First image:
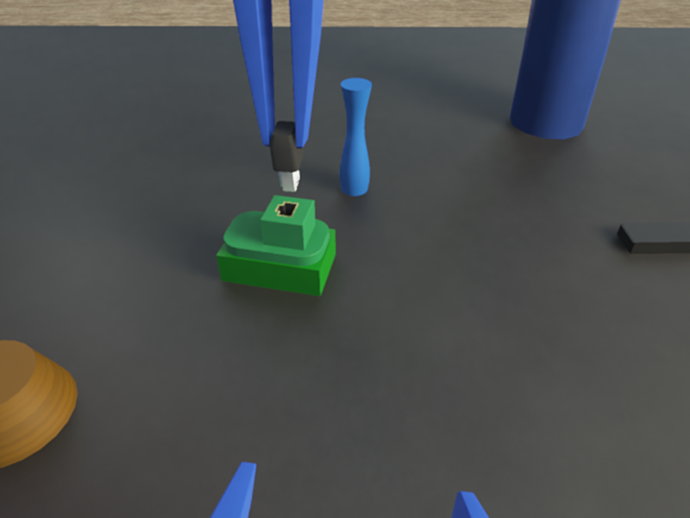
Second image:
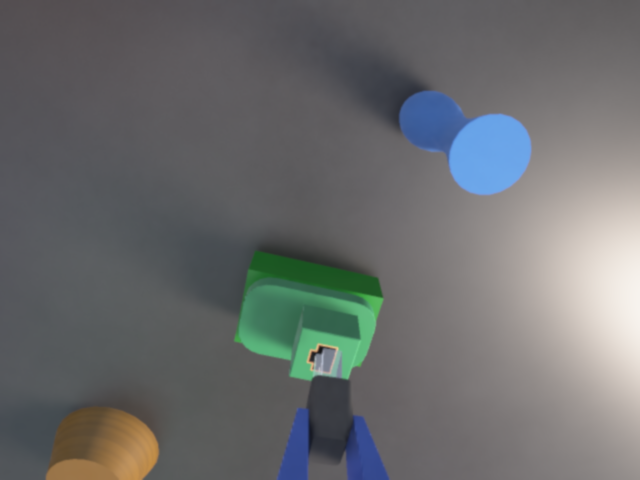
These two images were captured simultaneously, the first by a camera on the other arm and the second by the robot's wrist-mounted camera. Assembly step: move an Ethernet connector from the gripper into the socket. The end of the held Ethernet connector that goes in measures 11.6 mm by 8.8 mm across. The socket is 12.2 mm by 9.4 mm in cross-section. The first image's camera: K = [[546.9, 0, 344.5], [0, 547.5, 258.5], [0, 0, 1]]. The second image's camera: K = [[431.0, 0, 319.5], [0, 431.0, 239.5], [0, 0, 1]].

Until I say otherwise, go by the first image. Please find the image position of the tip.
x=291, y=184
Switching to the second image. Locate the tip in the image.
x=330, y=360
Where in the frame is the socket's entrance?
x=324, y=359
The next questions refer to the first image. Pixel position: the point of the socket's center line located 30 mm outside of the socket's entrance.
x=284, y=160
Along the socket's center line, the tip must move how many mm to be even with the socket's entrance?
10.8 mm
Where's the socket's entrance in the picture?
x=287, y=209
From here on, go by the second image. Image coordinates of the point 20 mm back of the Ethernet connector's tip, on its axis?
x=328, y=406
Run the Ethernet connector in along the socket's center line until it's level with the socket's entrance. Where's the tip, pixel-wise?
x=329, y=342
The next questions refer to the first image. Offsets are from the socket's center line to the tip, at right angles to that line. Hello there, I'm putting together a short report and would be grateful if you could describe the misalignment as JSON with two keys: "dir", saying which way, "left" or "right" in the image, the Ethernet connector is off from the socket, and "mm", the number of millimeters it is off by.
{"dir": "right", "mm": 2.9}
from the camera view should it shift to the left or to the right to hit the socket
to the left
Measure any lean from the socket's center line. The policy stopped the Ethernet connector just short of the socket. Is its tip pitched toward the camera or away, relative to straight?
Its tip is pitched away from the camera.
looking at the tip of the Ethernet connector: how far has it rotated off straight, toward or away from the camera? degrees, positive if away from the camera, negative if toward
+7°
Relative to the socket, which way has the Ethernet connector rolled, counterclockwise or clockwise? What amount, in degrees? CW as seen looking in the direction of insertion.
5° counterclockwise
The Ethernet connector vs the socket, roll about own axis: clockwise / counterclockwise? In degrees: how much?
5° counterclockwise
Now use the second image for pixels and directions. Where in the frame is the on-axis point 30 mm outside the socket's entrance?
x=324, y=417
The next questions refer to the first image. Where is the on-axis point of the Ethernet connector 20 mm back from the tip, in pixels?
x=287, y=154
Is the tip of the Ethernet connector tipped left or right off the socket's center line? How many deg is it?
3° right
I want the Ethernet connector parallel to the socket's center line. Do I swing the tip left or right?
left
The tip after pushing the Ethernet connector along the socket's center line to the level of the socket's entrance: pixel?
x=292, y=201
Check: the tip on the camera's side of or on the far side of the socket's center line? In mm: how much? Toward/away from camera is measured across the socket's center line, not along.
7.6 mm to the far side
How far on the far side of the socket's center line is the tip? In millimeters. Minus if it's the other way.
+7.6
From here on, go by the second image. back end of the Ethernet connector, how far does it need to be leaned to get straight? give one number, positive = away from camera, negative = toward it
-7°
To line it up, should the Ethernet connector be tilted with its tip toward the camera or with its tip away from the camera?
Tilt it 7° with its tip away from the camera.
